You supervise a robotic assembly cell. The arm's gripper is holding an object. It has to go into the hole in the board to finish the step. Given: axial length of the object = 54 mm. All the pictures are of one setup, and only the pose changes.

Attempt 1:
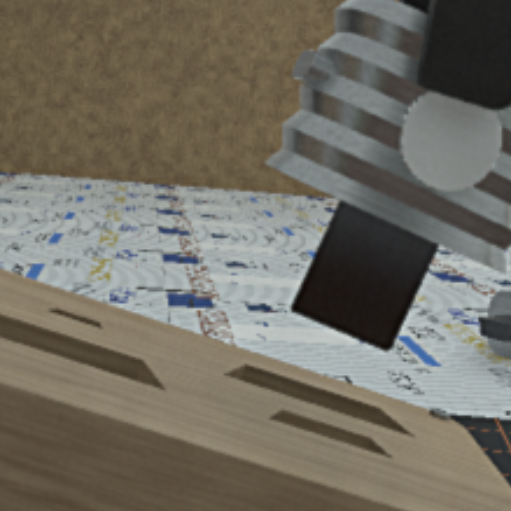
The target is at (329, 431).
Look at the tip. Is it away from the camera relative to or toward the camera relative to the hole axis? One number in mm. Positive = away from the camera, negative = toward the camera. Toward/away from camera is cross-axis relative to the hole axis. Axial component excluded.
-0.7

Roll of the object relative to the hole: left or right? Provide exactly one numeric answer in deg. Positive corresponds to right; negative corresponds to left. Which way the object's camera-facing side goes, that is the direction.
8

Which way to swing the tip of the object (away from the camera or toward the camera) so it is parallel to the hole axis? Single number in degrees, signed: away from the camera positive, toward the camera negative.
1
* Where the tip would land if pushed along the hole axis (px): (300, 421)
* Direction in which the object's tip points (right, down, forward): [-0.42, 0.91, -0.01]
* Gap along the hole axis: 17.6 mm

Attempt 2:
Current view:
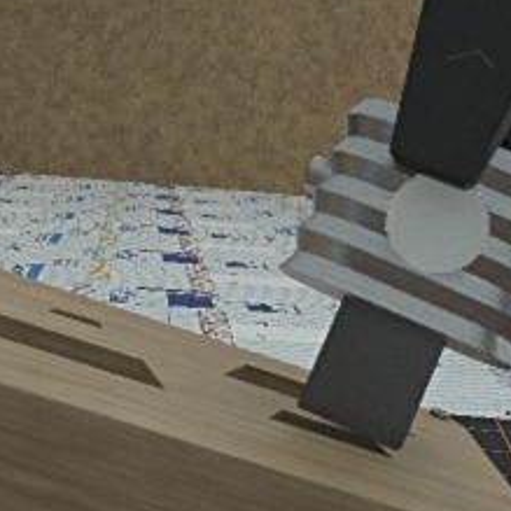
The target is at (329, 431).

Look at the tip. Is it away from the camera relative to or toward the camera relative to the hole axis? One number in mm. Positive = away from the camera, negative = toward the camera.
0.7

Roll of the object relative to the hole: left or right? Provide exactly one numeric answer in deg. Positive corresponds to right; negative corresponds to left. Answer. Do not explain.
-10

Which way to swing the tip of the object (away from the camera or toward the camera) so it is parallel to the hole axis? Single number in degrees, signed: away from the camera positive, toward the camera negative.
10
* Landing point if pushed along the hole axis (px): (344, 436)
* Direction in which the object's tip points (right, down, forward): [-0.40, 0.90, -0.16]
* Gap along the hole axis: 1.3 mm

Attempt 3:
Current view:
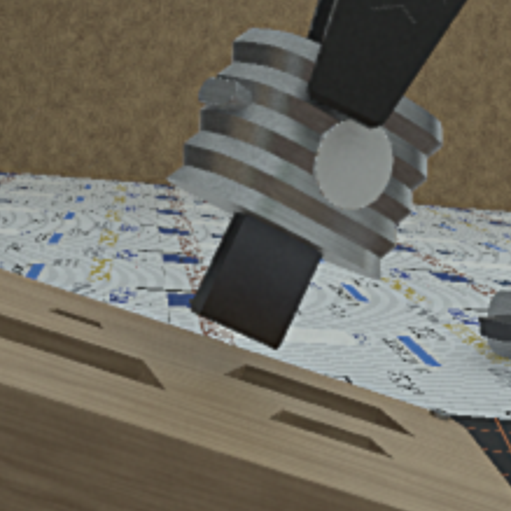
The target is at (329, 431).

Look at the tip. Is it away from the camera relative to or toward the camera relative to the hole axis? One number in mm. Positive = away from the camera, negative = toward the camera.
24.0

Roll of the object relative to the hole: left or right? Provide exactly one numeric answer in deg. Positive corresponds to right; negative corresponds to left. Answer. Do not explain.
28

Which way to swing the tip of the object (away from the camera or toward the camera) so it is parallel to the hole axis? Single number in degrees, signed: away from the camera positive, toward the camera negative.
8
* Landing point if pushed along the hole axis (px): (215, 365)
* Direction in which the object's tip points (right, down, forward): [-0.41, 0.90, -0.14]
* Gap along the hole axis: 7.4 mm

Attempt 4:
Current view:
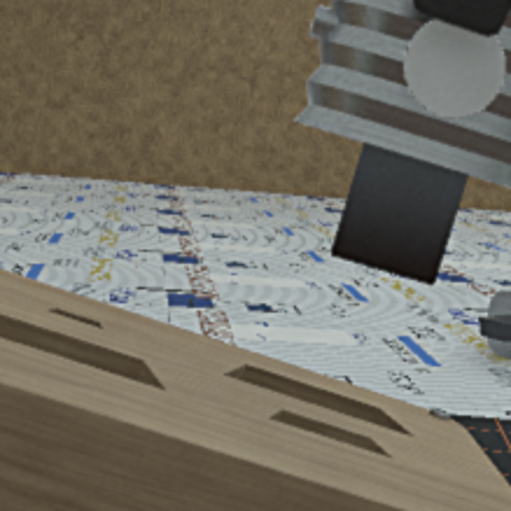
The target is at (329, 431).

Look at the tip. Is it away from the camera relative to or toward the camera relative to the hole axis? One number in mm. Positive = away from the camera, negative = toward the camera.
7.8

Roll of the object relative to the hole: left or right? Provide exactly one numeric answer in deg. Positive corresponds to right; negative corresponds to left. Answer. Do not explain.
-1

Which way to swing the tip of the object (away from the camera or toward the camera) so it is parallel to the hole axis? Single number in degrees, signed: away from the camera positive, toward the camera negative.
0
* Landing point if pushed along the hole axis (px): (325, 420)
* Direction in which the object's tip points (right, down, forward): [-0.29, 0.96, 0.01]
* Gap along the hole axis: 29.2 mm

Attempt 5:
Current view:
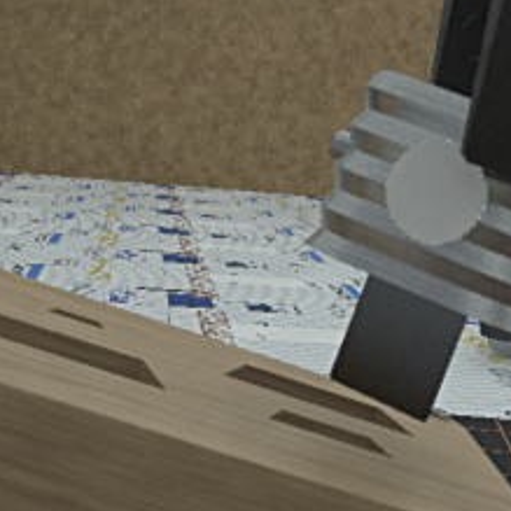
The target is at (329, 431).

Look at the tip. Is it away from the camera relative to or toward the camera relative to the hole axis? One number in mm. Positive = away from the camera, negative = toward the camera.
1.8

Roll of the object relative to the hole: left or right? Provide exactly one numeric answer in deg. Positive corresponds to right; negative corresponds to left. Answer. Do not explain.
-29

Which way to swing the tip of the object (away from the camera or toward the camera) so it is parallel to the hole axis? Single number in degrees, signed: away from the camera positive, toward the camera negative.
0
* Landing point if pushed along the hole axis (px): (369, 443)
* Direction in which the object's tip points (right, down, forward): [-0.36, 0.93, 0.02]
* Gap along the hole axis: 8.1 mm

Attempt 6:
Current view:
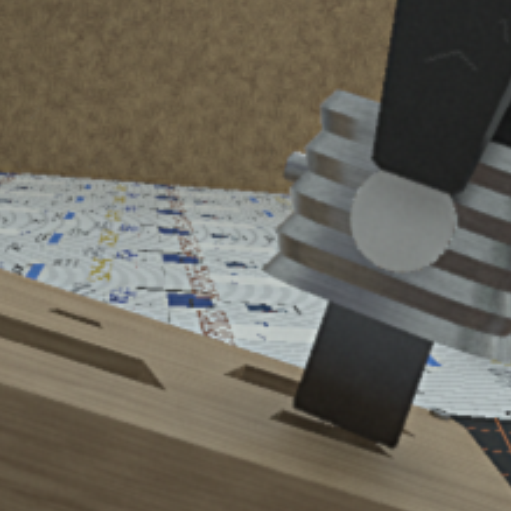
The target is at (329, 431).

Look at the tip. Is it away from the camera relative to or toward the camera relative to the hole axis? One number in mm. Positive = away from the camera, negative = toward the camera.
-2.6

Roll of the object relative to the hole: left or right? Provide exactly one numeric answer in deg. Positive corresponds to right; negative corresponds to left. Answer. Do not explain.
-22

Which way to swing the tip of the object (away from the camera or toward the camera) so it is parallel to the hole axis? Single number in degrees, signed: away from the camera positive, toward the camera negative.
-1
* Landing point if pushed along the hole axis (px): (344, 439)
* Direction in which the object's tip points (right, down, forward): [-0.34, 0.94, 0.02]
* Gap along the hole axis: 2.5 mm

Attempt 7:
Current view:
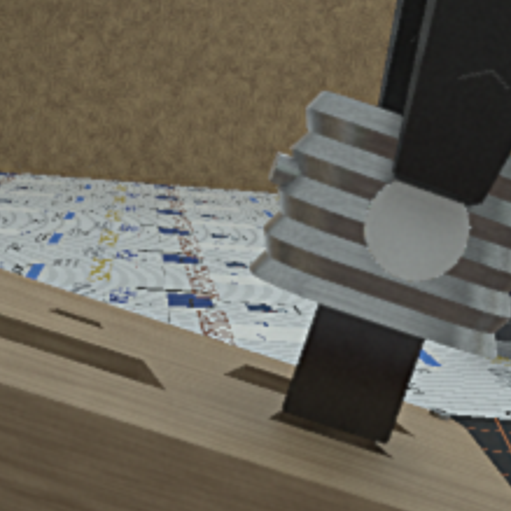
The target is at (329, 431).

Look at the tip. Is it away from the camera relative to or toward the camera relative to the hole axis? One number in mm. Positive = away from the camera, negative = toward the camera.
0.0

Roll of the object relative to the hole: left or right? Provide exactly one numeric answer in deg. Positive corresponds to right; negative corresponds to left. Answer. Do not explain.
0

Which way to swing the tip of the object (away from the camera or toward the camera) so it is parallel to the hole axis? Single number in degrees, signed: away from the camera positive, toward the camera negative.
0
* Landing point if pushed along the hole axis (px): (329, 431)
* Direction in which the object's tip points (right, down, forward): [-0.33, 0.94, 0.01]
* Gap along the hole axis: 1.6 mm
